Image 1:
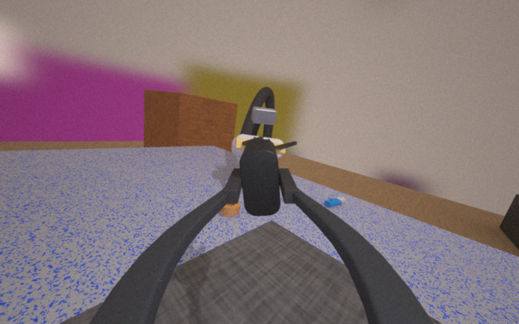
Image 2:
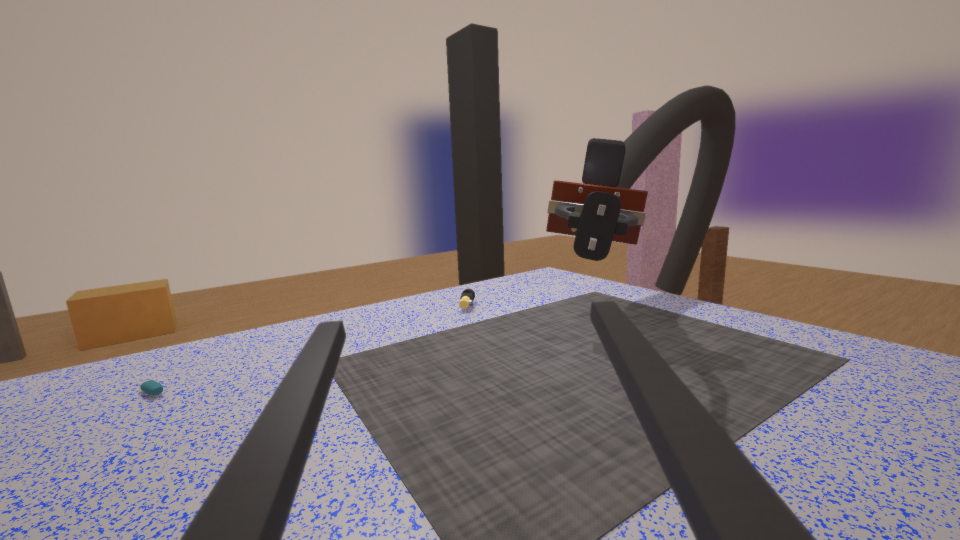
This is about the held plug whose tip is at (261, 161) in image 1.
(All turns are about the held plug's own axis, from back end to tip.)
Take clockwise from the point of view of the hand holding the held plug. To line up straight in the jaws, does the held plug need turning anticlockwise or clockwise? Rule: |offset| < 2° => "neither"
Clockwise
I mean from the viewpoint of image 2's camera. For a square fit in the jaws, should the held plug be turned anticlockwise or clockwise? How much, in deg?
Anticlockwise, 4°
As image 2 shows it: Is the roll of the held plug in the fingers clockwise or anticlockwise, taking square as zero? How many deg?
Clockwise, 4°
